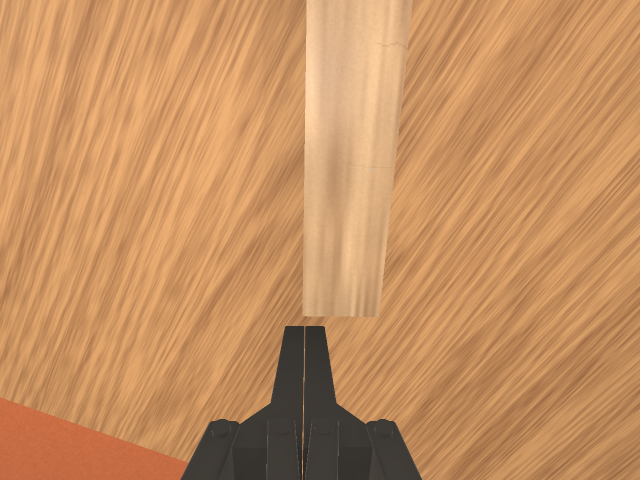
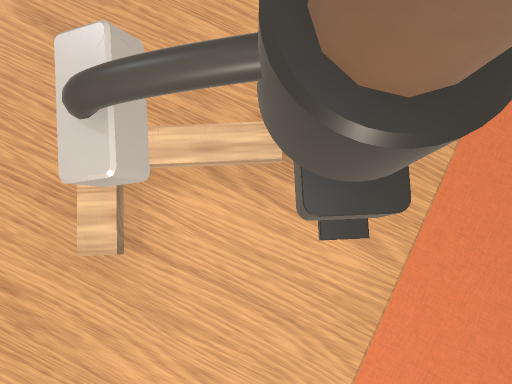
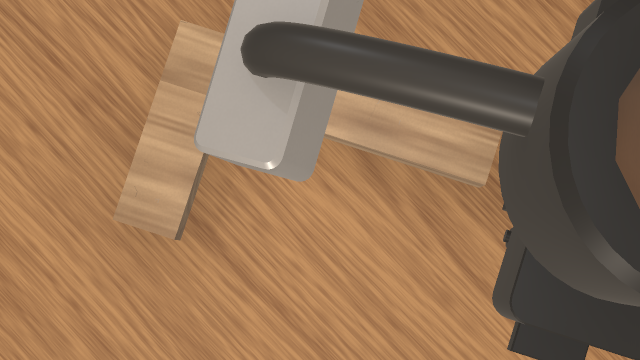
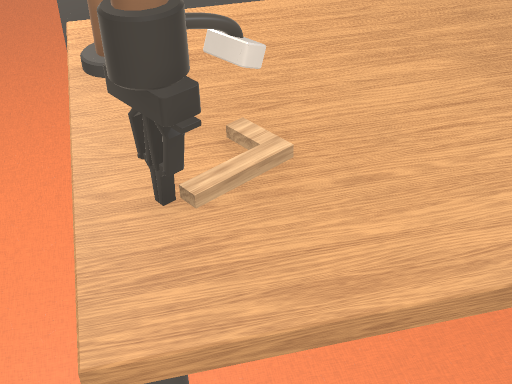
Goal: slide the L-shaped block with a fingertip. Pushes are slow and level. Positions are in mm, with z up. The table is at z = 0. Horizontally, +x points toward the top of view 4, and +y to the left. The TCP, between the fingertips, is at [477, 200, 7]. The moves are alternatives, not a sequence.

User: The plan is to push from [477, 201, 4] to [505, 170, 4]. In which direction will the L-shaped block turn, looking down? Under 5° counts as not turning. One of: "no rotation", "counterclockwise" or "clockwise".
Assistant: no rotation

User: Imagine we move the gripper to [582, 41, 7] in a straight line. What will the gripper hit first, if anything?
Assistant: The L-shaped block

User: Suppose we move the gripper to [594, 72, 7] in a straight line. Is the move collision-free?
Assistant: No.

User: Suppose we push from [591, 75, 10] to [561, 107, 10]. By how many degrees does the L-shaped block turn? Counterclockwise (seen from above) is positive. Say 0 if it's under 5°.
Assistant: 0

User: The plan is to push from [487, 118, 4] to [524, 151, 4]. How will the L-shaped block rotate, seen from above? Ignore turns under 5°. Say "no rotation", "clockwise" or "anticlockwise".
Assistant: clockwise

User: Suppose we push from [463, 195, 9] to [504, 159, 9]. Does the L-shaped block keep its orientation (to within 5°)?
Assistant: Yes.

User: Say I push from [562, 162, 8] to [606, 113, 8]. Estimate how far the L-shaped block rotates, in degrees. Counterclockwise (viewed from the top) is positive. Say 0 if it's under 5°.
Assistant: -16

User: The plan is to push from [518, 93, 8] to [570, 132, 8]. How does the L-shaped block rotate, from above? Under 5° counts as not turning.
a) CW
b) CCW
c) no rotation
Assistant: b

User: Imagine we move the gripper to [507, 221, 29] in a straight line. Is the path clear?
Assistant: Yes

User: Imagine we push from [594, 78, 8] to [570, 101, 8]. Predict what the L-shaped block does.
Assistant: It slides along with almost no turn.

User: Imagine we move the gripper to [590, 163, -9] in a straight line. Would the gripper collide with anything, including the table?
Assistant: Yes
